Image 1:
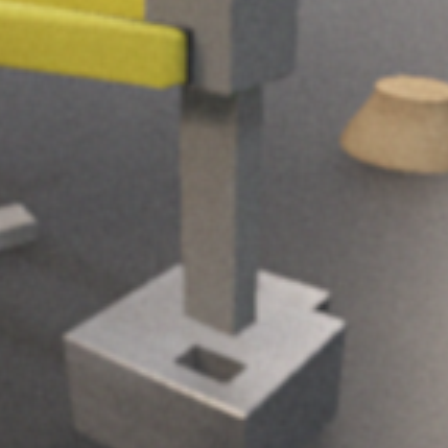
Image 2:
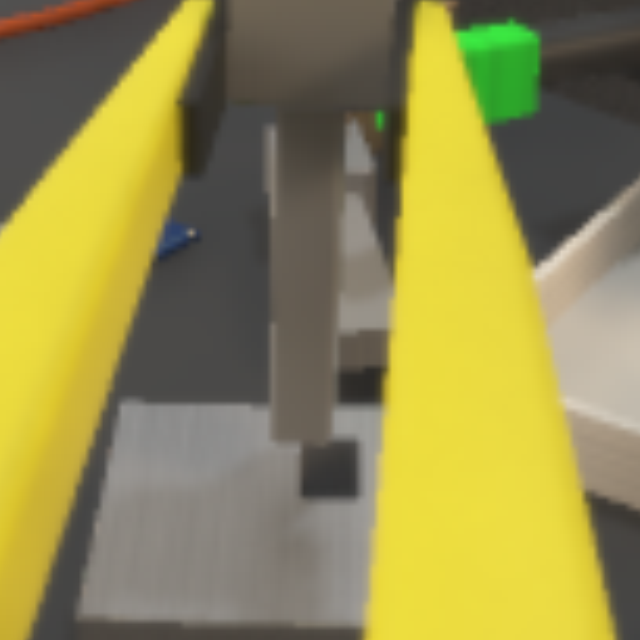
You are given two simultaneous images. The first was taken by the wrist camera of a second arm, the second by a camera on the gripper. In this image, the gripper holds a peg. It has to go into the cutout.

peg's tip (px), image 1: [220, 318]
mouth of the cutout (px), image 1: [210, 363]
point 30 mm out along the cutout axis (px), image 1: [210, 222]
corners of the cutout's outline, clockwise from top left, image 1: [170, 362], [195, 343], [250, 365], [226, 385]
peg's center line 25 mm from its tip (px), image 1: [220, 198]
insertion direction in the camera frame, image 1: [-0.03, 0.90, 0.44]
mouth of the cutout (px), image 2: [330, 468]
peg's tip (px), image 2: [303, 415]
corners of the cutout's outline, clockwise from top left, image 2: [300, 438], [360, 438], [361, 499], [297, 498]
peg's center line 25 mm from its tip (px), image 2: [308, 247]
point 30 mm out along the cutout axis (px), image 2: [332, 273]
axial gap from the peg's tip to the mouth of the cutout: 8.6 mm
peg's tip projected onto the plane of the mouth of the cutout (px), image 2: [303, 468]
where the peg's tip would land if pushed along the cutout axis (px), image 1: [220, 355]
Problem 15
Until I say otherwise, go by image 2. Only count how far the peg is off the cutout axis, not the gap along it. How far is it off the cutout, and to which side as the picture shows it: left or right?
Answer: 3.4 mm to the left
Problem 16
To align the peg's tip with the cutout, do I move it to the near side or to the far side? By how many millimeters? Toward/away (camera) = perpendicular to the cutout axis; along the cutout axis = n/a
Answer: far side, 0.1 mm
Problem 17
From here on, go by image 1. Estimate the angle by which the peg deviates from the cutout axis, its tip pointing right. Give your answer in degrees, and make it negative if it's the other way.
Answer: 0
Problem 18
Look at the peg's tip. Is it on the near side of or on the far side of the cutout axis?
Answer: far side
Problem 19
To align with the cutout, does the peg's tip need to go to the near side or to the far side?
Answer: near side
